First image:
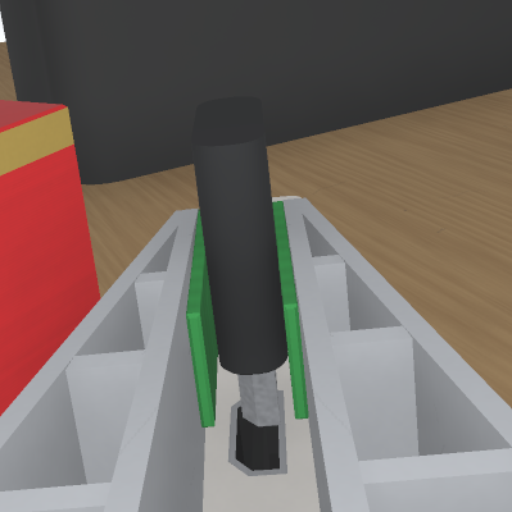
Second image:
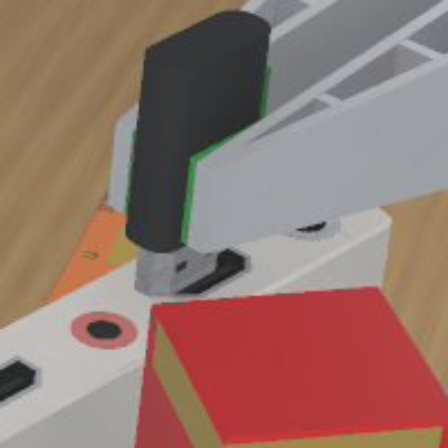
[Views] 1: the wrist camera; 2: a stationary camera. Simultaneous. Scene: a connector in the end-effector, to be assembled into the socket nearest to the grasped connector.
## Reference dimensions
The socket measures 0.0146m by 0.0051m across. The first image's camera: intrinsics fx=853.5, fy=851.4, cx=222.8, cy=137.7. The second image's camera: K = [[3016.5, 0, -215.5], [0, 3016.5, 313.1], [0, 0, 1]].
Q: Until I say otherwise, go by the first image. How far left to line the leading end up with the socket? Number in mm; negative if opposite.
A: +0.9
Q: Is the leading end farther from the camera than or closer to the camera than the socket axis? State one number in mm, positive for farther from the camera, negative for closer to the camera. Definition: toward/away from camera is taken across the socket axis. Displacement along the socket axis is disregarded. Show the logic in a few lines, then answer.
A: The first image: leading end at (260, 394), socket at (257, 431)
The second image: leading end at (179, 278), socket at (207, 274)
Let g be the gap along the axis, d the offset away from the first image's camera, and s the offset to the right in the first image
s ≈ 0.9 mm
In the first image it looks 4.4 mm out along the axis: 0.81 g + 0.58 d = 4.4
In the second image it looks -1.0 mm out along the axis: 0.85 g - 0.45 d + 0.28 s = -1.0
Solving: g = 1.5 mm, d = 5.5 mm
So: +5.5
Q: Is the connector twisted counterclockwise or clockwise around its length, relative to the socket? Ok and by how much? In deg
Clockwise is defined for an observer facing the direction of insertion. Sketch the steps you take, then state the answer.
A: Across its leading end, its midline runs from (242, 395) to (277, 392)
Matched to the socket, that would run from (242, 395) to (277, 393)
So it's rolled about 1° counterclockwise
So: 1° counterclockwise
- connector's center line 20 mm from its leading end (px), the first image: (243, 251)
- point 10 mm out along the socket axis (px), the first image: (248, 359)
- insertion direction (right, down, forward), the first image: [0.11, 0.95, 0.29]
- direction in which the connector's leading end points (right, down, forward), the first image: [0.11, 0.95, 0.29]
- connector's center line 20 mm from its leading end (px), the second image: (194, 151)
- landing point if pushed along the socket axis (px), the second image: (178, 287)
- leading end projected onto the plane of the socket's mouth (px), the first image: (261, 404)
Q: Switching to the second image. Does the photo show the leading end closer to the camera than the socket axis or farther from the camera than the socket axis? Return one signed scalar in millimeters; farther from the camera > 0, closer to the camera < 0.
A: -4.1
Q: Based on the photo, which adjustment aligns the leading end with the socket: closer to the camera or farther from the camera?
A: farther
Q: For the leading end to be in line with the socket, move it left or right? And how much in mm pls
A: 3.7 mm right
